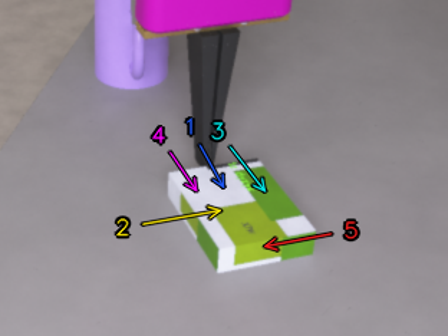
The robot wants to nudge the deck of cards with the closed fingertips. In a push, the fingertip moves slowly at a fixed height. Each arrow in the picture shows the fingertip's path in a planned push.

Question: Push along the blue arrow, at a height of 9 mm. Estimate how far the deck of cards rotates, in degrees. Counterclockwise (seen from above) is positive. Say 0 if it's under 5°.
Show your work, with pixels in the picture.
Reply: The push goes from (199, 144) to (223, 186).
In the picture, it goes mostly down.
The center of mass is at (238, 212).
The push's line passes through the center of mass.
Pushing down, through the center of mass, slides it with almost no turn.
Answer: 0
